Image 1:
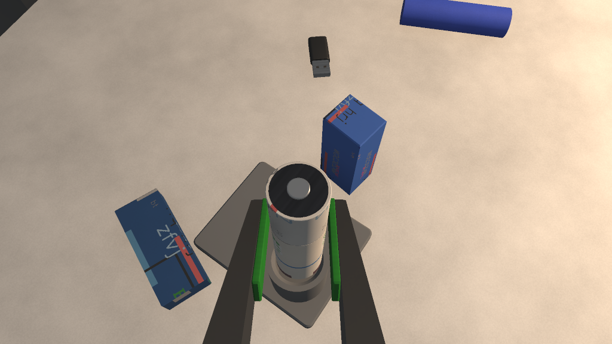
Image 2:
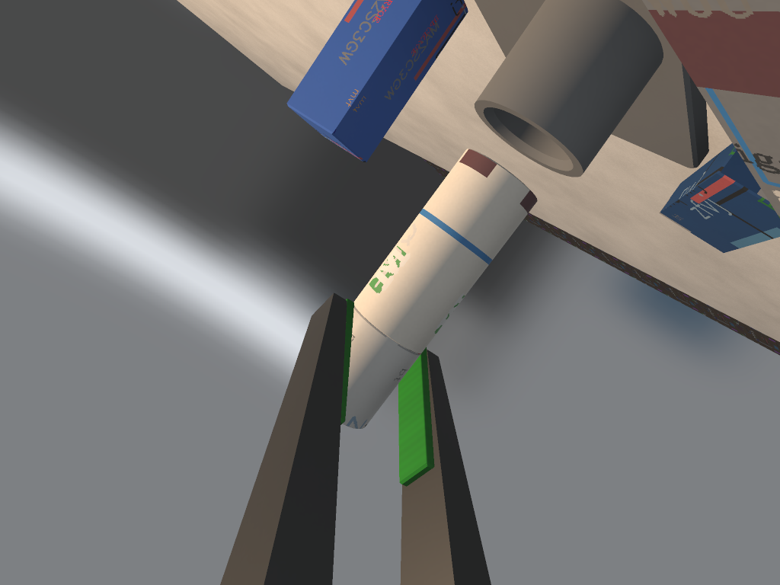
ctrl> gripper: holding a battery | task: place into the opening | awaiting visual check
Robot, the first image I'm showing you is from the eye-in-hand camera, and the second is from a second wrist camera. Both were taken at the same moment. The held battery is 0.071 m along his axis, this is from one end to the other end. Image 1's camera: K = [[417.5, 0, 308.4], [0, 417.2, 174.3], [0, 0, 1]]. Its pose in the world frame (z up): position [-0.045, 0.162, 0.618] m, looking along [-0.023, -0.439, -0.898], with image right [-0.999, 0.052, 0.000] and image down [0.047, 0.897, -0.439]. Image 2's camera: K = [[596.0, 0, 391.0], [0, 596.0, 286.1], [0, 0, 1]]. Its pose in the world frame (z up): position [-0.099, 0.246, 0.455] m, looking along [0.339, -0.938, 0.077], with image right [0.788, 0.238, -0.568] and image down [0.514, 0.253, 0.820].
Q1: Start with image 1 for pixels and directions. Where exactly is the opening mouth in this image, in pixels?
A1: (297, 259)
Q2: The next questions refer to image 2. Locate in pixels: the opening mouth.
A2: (527, 139)
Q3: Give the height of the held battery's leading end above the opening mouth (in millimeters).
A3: 10
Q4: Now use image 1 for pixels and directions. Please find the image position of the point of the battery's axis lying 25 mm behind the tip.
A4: (298, 238)
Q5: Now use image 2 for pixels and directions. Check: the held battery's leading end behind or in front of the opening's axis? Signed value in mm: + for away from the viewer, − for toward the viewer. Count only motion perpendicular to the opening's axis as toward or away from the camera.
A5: -2
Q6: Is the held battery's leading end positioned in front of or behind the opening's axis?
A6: In front
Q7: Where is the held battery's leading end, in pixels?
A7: (502, 174)
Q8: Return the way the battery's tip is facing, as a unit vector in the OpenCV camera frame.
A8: [0.59, -0.80, -0.11]
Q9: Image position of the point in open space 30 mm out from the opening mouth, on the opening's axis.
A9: (455, 242)
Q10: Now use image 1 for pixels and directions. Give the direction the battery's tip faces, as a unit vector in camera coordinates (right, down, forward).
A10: [-0.02, 0.48, 0.88]
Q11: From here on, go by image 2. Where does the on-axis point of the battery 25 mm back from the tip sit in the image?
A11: (439, 258)
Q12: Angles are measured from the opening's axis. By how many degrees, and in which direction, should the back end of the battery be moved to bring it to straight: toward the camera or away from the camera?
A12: 2°, toward the camera
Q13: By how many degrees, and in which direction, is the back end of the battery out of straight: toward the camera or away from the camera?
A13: 2°, away from the camera
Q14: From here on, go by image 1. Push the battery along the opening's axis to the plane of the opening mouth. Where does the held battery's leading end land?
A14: (299, 262)
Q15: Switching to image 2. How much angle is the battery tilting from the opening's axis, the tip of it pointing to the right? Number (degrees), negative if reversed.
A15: 2
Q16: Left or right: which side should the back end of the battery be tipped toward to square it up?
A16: Right
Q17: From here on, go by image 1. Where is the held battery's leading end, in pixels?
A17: (298, 256)
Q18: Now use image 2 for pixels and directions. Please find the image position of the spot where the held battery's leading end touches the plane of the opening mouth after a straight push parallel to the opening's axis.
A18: (527, 137)
